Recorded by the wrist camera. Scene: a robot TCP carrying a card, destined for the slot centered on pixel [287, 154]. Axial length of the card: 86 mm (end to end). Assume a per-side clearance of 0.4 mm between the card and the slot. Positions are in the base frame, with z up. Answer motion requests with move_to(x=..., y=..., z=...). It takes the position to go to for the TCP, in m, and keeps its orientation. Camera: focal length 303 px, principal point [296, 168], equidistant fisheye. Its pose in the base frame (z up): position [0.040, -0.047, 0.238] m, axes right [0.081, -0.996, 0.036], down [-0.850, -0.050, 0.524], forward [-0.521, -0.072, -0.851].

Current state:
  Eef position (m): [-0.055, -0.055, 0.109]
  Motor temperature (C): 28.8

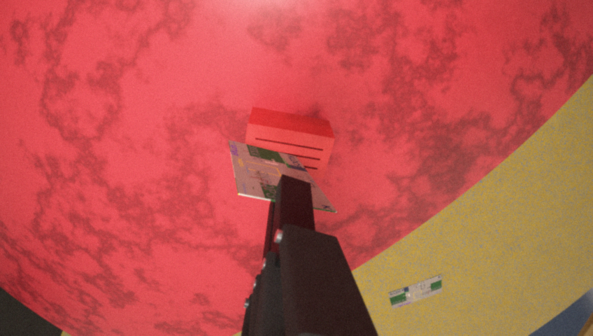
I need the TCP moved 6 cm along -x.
move_to(x=-0.115, y=-0.055, z=0.109)

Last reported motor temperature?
28.8 C
